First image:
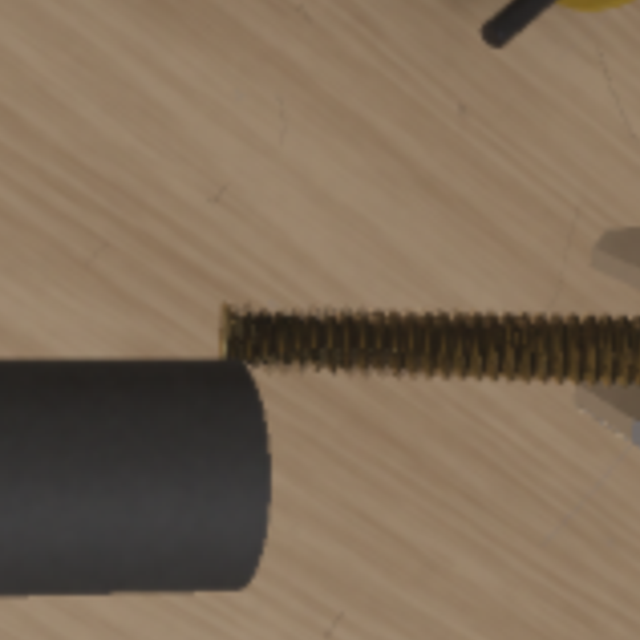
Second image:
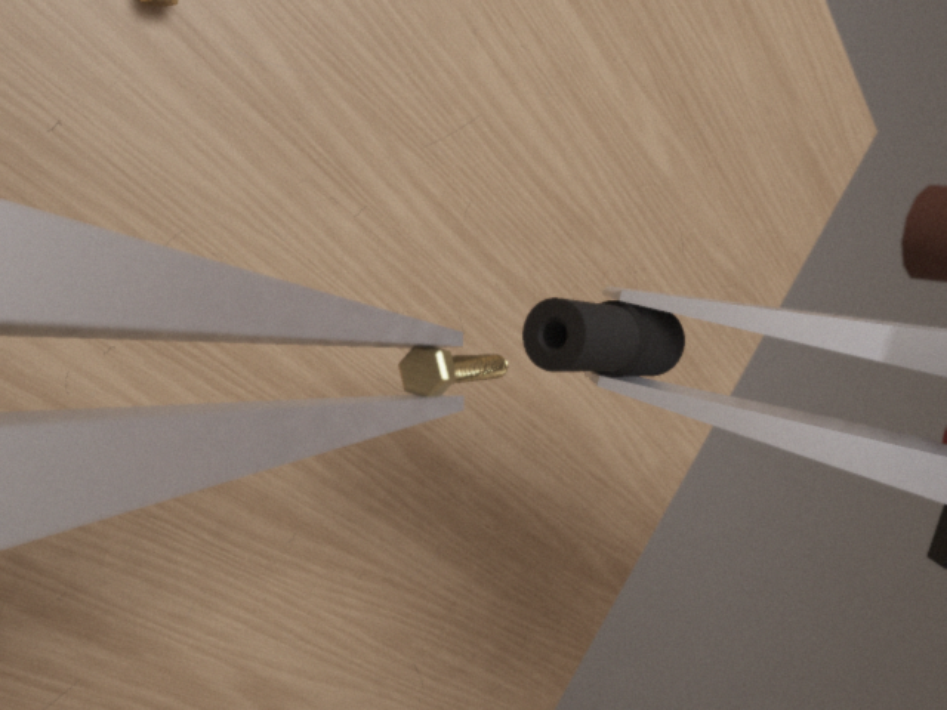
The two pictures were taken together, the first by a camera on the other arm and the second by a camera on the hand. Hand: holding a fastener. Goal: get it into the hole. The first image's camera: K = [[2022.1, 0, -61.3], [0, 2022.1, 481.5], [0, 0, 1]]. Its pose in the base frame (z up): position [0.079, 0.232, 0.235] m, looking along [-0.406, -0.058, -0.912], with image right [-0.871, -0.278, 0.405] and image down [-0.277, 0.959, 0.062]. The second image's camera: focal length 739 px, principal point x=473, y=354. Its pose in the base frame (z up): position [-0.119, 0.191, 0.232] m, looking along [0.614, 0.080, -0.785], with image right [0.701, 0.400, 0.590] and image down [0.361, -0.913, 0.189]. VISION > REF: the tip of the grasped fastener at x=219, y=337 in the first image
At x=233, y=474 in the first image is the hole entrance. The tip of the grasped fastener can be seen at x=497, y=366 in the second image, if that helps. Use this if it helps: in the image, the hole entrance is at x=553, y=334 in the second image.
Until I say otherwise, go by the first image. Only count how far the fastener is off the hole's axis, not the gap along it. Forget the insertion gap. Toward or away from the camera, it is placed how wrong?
Too far away from the camera
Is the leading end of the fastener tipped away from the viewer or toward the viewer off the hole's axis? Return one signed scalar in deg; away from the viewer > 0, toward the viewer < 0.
17
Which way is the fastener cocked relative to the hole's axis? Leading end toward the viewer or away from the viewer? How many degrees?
Away, 17°
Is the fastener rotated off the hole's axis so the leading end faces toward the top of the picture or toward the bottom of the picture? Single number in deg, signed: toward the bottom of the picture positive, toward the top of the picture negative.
-3
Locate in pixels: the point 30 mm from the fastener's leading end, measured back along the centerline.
x=602, y=350
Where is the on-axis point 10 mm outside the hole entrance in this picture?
x=360, y=472
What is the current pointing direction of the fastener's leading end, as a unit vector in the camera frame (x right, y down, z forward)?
[-0.99, -0.04, 0.13]
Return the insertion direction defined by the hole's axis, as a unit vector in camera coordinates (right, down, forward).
[-0.99, 0.01, -0.16]
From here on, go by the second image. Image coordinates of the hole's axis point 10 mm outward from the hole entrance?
x=529, y=333
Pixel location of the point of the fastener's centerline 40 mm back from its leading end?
x=428, y=371
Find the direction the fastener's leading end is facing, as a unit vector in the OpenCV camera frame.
[0.36, -0.01, 0.93]
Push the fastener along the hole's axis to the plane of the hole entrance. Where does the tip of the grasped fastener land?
x=503, y=366
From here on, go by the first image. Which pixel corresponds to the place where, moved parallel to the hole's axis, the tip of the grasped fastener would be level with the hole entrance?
x=186, y=337
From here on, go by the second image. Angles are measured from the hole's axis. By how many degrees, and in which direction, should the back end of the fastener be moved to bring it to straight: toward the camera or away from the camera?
17°, away from the camera
